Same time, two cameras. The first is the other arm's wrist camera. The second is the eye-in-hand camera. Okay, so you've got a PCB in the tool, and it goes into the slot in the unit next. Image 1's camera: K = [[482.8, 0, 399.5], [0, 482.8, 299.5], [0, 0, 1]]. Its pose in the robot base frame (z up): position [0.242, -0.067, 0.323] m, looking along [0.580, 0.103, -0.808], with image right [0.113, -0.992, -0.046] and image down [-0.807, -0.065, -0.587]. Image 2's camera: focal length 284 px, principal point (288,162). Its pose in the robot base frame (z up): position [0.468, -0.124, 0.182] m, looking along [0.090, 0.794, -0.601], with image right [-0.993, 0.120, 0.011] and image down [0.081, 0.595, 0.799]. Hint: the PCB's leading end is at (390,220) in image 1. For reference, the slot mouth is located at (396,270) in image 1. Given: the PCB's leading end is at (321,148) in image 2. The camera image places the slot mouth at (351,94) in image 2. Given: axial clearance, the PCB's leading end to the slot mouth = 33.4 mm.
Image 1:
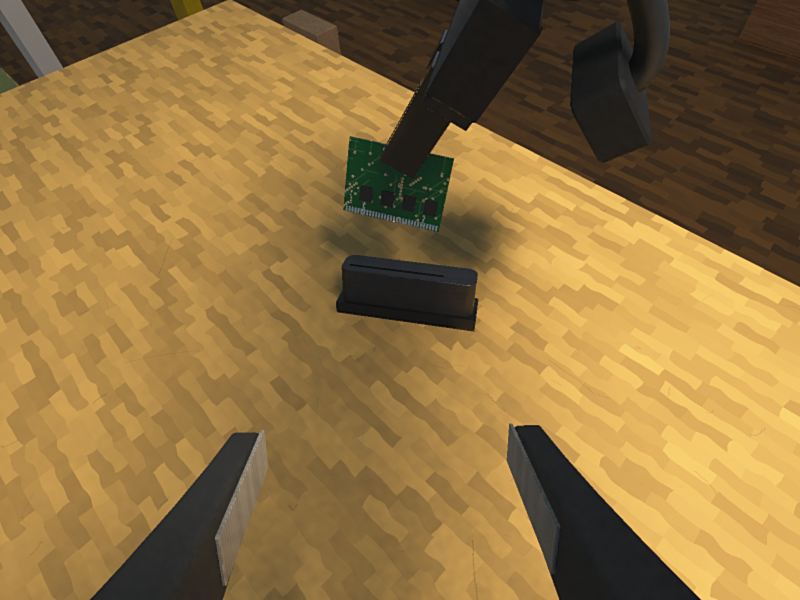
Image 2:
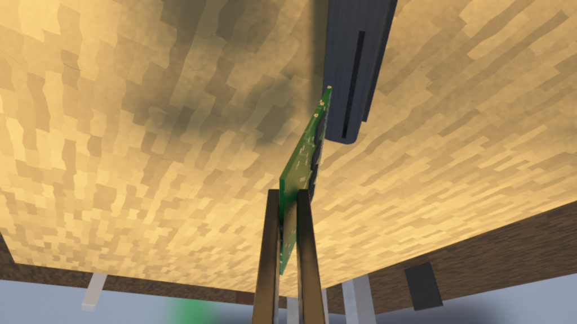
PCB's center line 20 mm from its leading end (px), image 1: (394,191)
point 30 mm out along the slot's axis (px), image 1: (397,230)
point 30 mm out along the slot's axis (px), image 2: (336,137)
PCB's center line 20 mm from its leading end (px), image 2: (306,180)
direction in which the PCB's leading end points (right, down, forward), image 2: [0.36, -0.68, 0.64]
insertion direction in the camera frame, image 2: [0.34, -0.76, 0.56]
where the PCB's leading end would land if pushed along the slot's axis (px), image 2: (338,100)
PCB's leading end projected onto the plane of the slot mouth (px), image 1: (389,265)

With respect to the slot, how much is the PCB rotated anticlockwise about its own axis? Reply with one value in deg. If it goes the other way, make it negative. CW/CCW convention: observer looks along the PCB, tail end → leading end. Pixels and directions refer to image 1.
-1.3

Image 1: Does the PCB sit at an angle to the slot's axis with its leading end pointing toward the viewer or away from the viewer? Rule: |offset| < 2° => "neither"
neither

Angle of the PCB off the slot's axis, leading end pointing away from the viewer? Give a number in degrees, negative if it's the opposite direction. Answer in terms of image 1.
0.2

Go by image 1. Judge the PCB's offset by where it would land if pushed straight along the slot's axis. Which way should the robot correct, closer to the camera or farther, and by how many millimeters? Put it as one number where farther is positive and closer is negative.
-6.7 mm

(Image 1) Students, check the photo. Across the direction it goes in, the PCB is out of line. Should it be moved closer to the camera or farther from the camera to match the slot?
Closer

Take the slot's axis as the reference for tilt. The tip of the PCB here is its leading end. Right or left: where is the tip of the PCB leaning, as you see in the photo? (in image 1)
left

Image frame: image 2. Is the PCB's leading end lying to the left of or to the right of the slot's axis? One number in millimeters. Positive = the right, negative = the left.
-4.9

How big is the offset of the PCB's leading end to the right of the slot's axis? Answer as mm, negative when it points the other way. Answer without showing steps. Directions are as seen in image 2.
-4.9

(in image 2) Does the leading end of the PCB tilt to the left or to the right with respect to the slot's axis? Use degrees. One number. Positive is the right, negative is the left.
2.2

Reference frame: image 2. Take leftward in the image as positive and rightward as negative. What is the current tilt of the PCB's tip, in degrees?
-2.2°
